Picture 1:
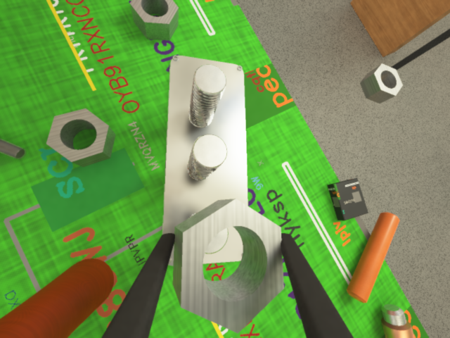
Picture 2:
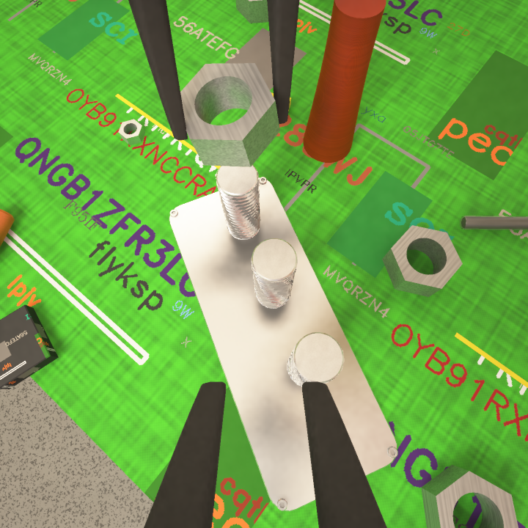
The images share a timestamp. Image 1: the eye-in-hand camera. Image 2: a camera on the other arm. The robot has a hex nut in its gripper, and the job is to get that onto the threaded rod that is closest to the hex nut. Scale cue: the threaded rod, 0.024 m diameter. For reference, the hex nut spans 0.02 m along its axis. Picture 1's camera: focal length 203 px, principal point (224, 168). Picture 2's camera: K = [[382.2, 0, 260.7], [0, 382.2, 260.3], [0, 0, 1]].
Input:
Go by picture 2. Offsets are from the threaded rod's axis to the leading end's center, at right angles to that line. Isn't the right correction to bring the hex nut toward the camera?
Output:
Yes
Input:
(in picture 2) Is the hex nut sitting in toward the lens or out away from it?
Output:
out
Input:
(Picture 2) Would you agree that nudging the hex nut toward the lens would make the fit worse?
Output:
No
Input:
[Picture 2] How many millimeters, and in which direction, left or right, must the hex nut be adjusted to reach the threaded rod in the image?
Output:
1.3 mm, left
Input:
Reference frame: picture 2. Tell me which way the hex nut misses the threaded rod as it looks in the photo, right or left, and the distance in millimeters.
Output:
Right, 1.3 millimeters
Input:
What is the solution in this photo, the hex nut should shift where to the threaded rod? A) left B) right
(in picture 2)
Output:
A
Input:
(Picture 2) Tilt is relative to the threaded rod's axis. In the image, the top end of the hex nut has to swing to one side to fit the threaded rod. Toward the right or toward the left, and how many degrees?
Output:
Toward the right, 8°
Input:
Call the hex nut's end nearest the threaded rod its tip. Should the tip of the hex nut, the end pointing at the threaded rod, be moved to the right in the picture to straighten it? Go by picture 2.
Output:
No
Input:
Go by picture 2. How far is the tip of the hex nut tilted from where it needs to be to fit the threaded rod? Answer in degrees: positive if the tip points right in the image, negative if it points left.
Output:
+8°
